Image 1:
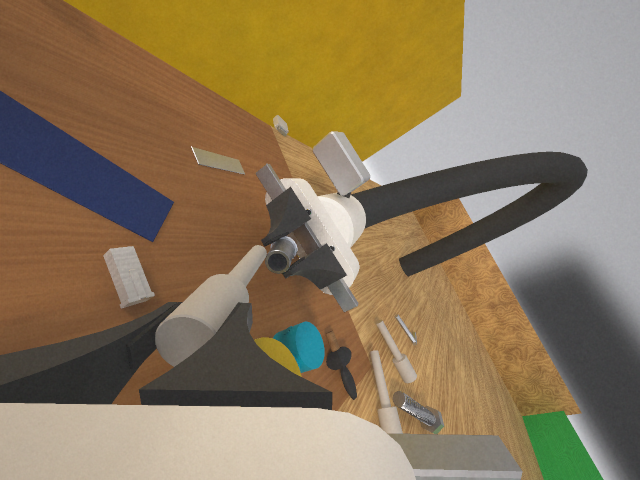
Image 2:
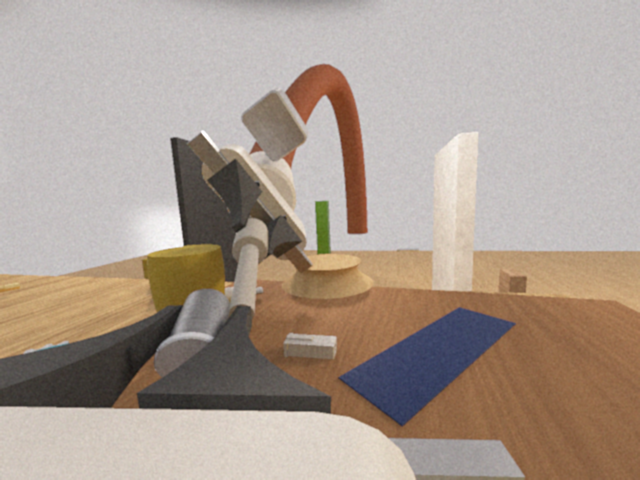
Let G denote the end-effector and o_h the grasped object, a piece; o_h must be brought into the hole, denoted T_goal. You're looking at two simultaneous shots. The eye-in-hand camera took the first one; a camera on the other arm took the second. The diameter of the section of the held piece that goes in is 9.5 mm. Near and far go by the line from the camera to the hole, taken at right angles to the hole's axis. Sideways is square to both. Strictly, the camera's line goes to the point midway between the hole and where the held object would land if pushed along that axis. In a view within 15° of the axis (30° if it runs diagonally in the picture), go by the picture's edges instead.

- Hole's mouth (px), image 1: [277, 262]
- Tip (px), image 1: [258, 252]
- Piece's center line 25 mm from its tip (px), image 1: [246, 269]
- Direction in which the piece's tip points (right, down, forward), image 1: [0.02, -0.27, 0.96]
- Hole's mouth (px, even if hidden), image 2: [207, 306]
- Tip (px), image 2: [241, 314]
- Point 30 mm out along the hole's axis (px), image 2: [220, 266]
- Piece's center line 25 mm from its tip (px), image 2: [246, 278]
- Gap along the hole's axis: 0.2 mm
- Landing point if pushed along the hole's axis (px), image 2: [241, 314]
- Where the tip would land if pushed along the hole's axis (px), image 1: [258, 252]
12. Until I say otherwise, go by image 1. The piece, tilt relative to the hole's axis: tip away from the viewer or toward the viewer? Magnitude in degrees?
1° away
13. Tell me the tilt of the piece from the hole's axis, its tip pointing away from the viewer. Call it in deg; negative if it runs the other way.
1
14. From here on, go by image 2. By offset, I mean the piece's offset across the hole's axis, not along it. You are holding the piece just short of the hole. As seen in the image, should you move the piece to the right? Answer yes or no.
No
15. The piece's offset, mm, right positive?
12.1 mm
